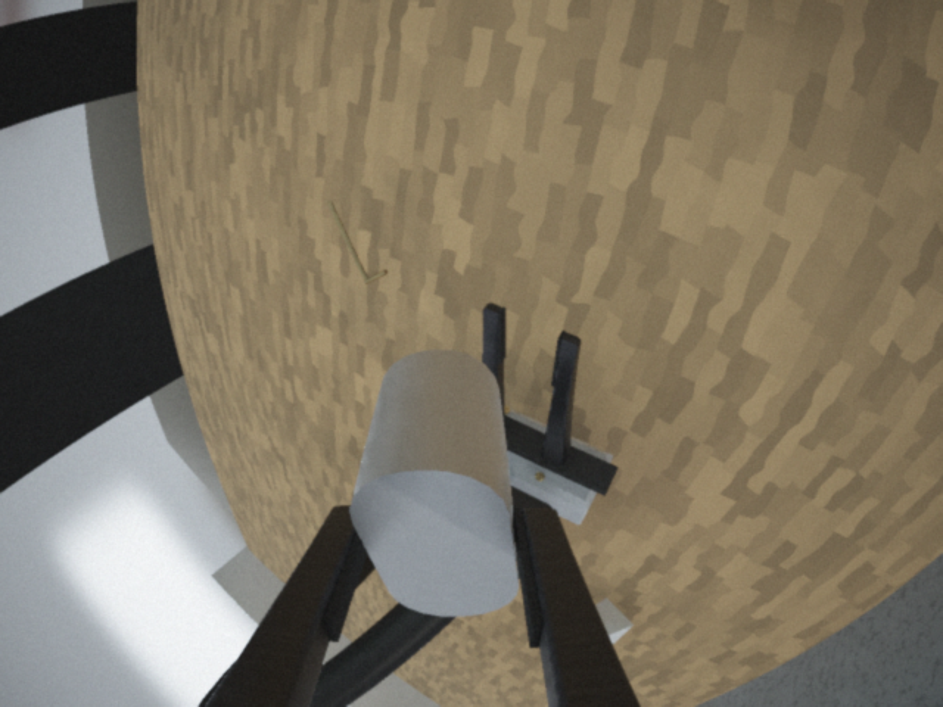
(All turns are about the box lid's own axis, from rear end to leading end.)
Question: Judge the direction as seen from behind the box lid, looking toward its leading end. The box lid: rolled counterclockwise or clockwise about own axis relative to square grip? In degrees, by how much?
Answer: Counterclockwise, 8°
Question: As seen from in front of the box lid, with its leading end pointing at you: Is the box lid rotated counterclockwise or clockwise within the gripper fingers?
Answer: Clockwise
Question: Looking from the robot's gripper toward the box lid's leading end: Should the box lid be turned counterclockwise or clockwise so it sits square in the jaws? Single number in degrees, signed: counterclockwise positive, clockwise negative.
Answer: -8
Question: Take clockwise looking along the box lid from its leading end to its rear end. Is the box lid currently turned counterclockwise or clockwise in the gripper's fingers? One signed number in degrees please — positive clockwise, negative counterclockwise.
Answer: +8
